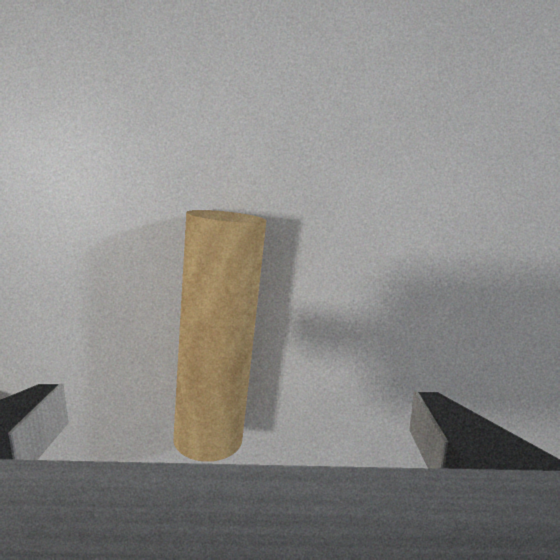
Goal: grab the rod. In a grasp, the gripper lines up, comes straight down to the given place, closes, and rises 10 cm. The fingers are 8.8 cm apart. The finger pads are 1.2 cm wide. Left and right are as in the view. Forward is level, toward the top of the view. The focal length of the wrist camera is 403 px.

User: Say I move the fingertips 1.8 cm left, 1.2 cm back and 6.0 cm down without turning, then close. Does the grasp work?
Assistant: No

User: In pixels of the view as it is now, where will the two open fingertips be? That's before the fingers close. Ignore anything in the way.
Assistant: [102, 346] and [318, 350]

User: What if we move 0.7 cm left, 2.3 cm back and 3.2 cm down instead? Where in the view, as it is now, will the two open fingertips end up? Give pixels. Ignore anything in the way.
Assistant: [103, 410] and [356, 415]

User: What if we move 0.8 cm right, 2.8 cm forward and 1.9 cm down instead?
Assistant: [114, 279] and [426, 286]

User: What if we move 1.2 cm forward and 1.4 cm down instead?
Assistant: [86, 336] and [399, 343]

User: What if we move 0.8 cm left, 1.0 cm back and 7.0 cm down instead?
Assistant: [135, 333] and [340, 337]

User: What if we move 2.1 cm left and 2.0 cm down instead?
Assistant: [31, 365] and [320, 371]
